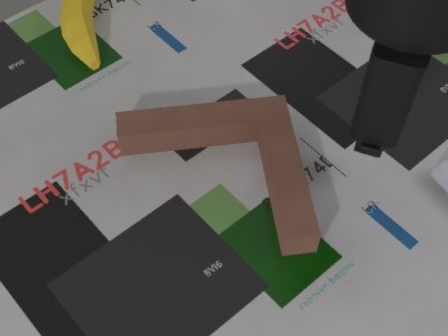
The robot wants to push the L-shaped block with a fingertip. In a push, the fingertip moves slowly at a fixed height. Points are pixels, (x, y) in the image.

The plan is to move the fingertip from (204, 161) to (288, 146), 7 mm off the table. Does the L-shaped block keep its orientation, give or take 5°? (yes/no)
yes
